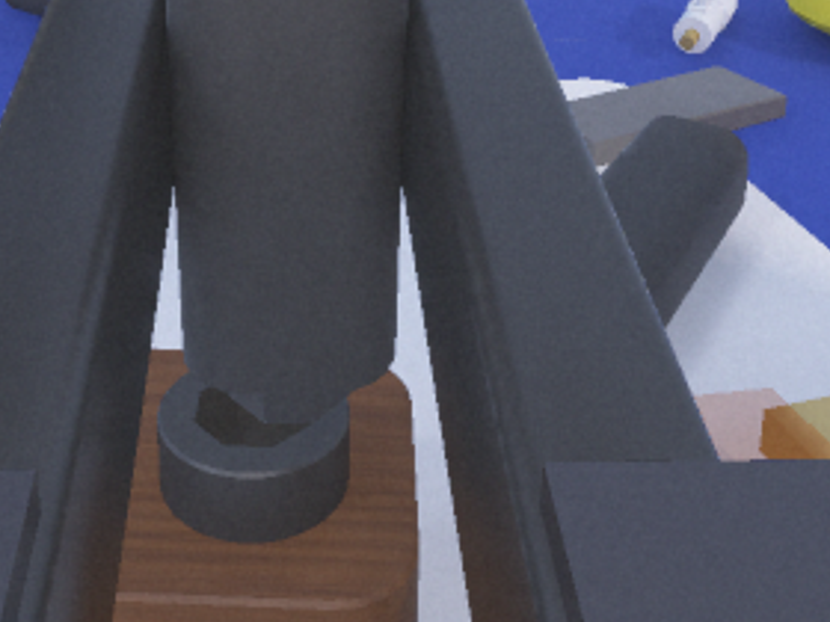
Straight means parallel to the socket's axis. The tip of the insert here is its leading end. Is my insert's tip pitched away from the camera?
Yes.
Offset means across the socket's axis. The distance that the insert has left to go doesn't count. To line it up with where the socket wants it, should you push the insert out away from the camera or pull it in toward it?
Push out
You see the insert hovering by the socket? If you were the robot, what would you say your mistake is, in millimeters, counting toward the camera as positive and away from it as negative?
+9.4 mm
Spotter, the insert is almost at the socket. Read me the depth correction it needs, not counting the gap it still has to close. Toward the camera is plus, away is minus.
-9.4 mm
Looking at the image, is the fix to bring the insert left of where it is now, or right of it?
The fix is to bring it left.
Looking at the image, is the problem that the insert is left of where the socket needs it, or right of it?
It's right of it.
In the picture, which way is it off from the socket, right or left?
right
